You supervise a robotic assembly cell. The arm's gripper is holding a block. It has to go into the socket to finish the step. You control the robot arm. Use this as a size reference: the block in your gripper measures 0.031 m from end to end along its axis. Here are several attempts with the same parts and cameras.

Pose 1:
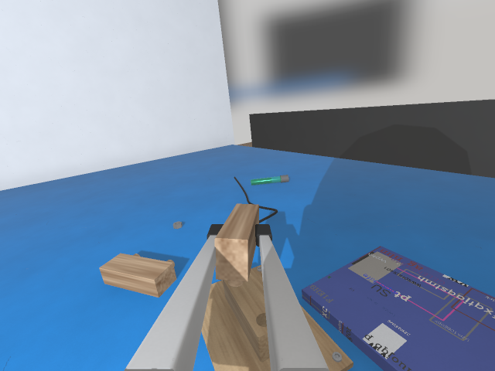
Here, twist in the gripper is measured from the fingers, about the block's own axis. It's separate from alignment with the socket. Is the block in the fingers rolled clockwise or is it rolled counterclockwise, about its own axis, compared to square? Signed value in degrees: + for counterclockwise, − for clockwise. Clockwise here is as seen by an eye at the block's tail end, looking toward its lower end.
-8
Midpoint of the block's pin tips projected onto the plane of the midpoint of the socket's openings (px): (244, 287)

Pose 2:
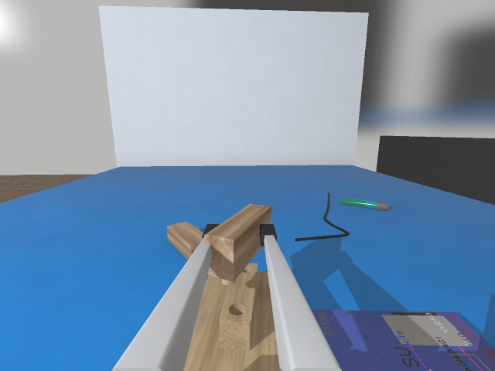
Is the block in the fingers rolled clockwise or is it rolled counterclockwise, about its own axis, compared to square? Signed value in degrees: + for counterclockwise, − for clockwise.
-23
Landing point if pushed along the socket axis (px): (243, 279)

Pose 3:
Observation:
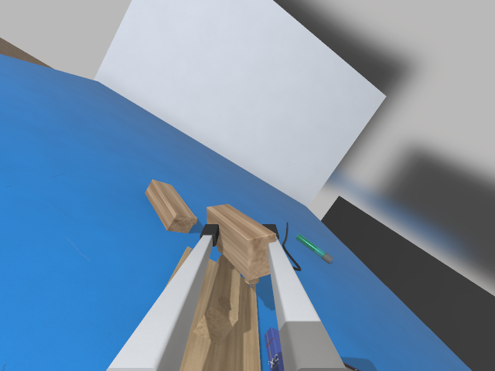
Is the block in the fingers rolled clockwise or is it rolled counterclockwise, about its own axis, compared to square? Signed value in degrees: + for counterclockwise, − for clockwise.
28
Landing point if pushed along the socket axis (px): (228, 275)
